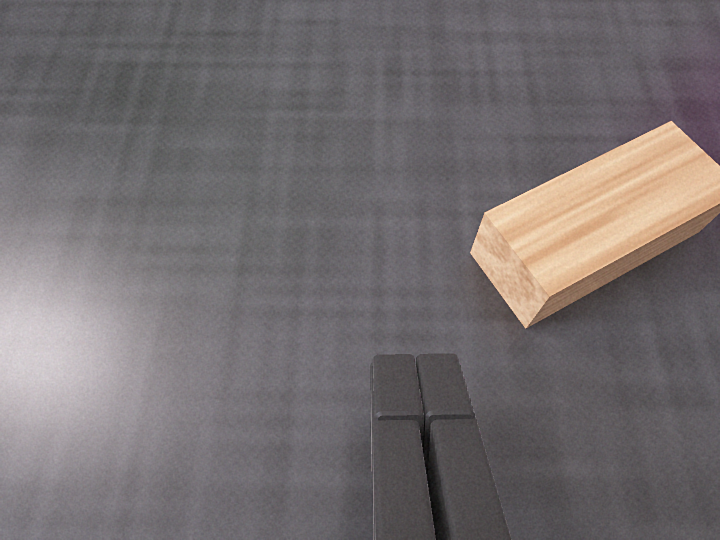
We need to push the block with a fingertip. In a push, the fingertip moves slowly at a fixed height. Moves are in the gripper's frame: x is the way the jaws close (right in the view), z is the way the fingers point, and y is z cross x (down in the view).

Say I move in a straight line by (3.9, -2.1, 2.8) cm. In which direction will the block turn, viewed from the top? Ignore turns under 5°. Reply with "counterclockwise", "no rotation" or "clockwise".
no rotation

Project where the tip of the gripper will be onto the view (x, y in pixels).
(571, 247)

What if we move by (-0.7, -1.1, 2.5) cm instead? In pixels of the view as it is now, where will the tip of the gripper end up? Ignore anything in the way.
(376, 293)

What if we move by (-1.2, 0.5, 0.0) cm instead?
(356, 420)

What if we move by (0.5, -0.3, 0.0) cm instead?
(439, 386)
